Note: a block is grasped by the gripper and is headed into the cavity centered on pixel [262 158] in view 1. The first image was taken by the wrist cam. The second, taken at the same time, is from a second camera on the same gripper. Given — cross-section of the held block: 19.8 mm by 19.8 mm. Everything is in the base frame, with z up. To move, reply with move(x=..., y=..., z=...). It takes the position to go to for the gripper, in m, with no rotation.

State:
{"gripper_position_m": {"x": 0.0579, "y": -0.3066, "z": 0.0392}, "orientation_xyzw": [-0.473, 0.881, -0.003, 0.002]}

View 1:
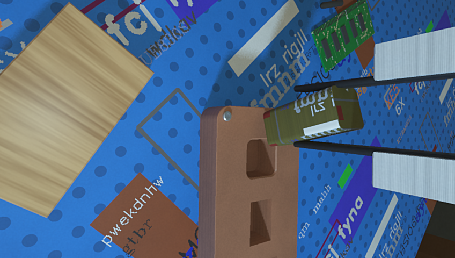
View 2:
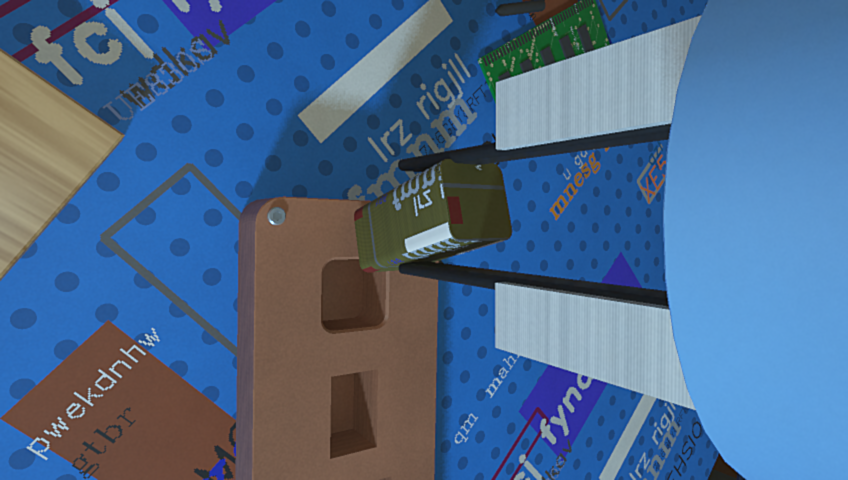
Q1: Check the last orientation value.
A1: [-0.473, 0.881, -0.003, 0.002]

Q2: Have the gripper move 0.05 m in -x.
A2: move(x=0.0079, y=-0.3066, z=0.0392)

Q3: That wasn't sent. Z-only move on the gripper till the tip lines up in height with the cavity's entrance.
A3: move(x=0.0579, y=-0.3066, z=0.0347)
